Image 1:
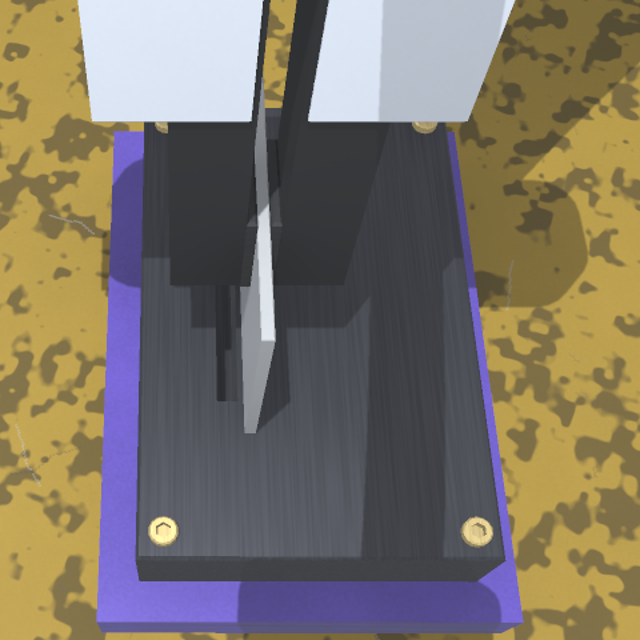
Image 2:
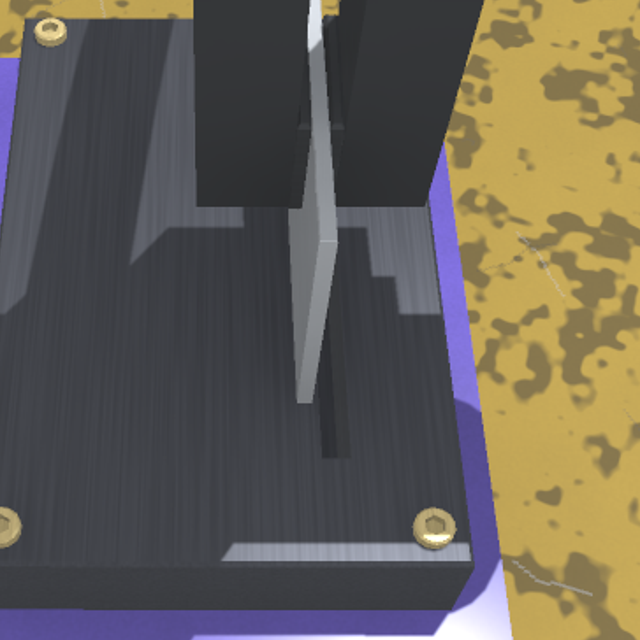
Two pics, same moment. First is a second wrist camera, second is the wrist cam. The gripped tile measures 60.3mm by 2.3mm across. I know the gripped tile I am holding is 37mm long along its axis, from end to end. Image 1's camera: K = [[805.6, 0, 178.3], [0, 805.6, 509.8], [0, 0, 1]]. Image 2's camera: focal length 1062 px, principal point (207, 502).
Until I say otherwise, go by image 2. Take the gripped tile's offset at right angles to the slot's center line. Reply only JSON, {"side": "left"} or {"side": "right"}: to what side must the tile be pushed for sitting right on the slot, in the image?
{"side": "right"}
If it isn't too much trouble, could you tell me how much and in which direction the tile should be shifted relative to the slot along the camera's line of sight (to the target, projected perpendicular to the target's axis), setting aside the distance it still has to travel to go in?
8 mm toward the camera
